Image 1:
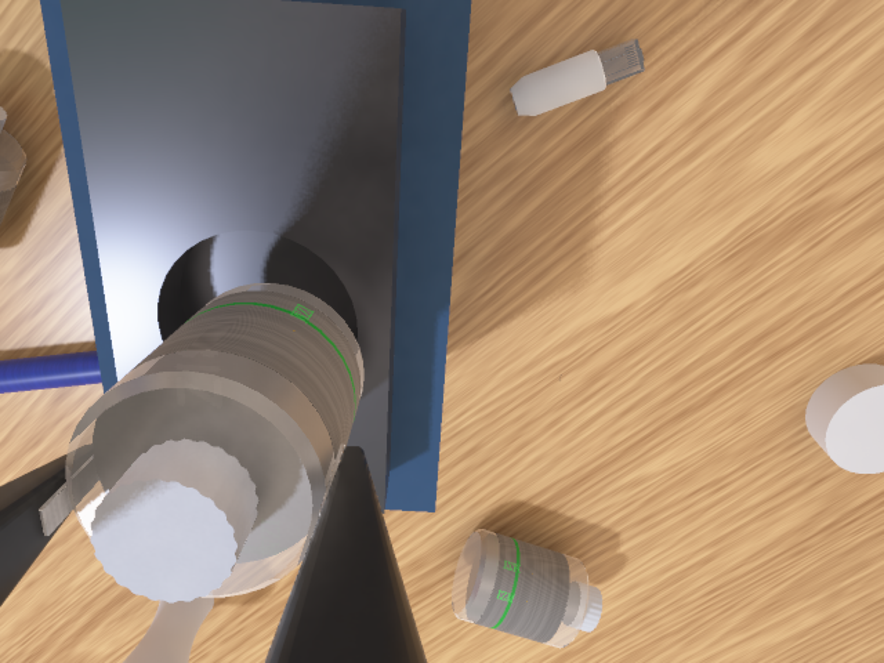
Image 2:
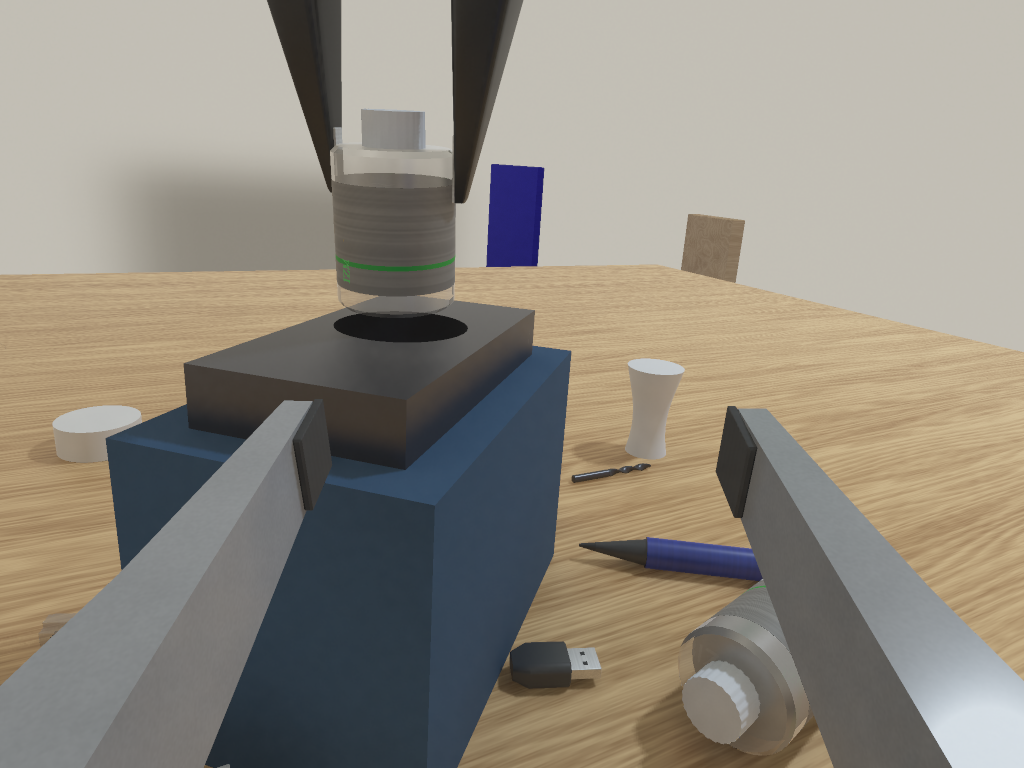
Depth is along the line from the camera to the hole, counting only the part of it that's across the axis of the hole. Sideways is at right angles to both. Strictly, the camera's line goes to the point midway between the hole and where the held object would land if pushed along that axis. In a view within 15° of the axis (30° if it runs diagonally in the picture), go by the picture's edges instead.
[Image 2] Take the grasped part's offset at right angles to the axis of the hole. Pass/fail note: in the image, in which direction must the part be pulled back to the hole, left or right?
Right
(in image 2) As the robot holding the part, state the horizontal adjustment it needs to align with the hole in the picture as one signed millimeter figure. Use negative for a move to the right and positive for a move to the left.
-1.8 mm
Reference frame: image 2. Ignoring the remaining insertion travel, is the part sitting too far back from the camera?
Yes.
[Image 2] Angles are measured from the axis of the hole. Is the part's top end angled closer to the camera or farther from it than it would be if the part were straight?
It's angled closer to the camera.
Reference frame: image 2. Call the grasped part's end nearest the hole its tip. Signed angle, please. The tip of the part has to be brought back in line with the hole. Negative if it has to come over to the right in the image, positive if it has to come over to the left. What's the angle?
1.7°
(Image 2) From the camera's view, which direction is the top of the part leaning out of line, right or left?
Left
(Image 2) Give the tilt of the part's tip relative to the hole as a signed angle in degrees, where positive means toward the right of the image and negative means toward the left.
+1.7°
